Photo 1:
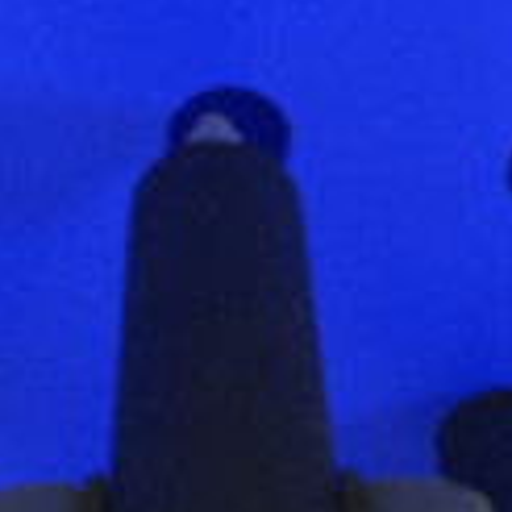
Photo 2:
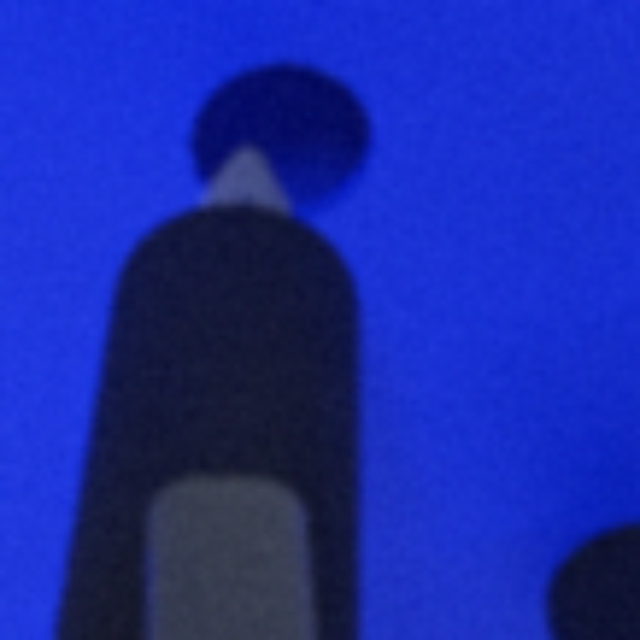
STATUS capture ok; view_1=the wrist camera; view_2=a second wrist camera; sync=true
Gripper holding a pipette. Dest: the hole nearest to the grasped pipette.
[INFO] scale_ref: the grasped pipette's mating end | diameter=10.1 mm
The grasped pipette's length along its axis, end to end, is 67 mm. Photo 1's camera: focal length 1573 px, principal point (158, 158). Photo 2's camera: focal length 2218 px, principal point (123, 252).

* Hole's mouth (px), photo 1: (228, 141)
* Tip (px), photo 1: (213, 124)
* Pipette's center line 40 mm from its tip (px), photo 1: (220, 405)
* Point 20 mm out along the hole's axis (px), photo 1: (233, 278)
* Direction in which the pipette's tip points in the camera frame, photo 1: [0.02, -0.45, 0.89]
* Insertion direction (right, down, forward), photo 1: [0.02, -0.51, 0.86]
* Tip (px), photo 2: (248, 165)
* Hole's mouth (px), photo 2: (281, 145)
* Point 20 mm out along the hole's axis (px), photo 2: (297, 330)
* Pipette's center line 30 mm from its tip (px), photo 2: (222, 466)
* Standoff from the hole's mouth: 0 mm
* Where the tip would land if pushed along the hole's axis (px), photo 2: (247, 163)
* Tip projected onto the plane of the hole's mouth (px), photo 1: (213, 122)

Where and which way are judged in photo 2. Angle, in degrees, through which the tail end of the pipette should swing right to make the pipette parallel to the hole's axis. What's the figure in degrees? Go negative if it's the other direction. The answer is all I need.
4

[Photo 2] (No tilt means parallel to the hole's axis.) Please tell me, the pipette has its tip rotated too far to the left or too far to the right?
Too far to the right.

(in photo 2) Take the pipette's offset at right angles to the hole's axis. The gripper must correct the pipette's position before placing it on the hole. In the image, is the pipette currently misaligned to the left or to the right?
To the left

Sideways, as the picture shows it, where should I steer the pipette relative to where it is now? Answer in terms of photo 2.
Further right

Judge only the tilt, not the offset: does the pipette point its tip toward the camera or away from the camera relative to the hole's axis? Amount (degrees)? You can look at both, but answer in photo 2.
0°

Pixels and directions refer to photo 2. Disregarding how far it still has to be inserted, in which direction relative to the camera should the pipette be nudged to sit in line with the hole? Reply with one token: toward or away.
toward

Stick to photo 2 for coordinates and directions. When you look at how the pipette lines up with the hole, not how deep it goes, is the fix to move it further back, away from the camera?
No

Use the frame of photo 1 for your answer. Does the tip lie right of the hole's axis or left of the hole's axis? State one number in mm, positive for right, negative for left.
-1

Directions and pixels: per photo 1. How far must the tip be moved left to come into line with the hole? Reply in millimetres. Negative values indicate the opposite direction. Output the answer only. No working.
-1

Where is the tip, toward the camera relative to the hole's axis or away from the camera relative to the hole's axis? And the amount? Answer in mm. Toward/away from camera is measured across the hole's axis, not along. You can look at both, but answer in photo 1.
Toward, 2 mm

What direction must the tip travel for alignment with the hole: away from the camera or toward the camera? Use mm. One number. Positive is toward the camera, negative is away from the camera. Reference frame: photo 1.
-2
